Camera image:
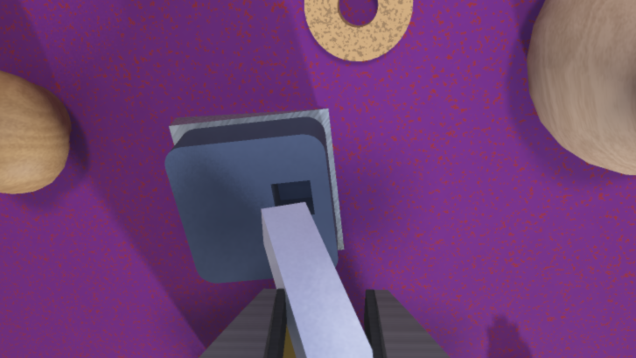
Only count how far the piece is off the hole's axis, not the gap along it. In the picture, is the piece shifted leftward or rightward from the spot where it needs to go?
It's shifted leftward.
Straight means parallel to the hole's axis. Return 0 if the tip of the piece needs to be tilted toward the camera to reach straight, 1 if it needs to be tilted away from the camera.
1
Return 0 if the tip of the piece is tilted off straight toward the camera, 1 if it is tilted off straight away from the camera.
0
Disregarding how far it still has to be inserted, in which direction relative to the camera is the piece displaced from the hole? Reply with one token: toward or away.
toward
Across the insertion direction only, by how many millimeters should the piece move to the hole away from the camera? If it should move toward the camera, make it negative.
+5 mm
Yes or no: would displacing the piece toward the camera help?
No
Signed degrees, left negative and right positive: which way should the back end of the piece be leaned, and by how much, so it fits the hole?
-17.9°
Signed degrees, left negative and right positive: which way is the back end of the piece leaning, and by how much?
+17.9°
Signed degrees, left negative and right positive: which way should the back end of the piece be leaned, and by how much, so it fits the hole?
-17.9°
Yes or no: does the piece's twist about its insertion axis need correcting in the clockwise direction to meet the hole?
No
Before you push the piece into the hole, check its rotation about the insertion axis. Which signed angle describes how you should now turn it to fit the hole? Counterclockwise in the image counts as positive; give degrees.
+6.6°
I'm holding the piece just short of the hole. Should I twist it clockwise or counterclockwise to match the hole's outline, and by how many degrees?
Counterclockwise, 6.6 degrees.
